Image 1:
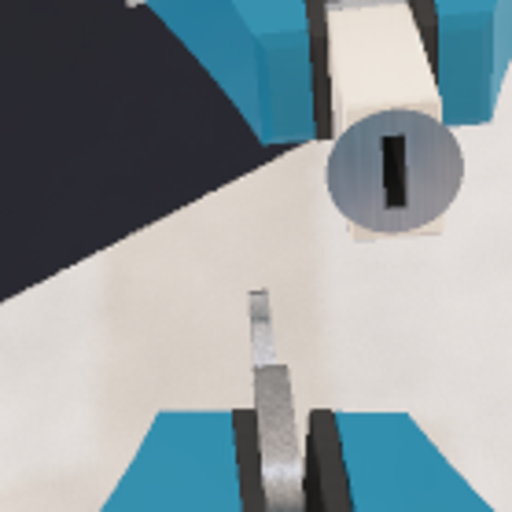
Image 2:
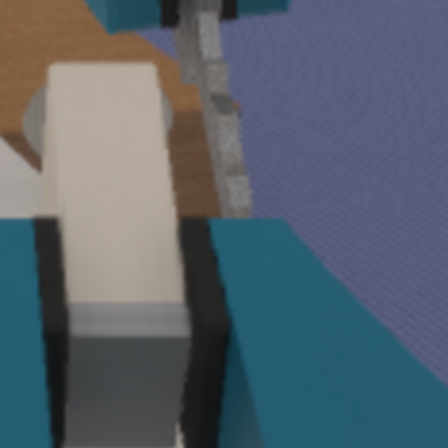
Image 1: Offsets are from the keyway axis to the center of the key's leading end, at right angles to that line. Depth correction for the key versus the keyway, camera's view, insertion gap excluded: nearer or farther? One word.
nearer
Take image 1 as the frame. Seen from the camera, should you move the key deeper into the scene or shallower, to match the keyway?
Shallower
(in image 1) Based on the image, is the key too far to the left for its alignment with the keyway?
Yes
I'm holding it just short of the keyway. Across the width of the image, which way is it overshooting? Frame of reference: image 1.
To the left.
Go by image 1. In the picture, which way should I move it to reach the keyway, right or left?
right
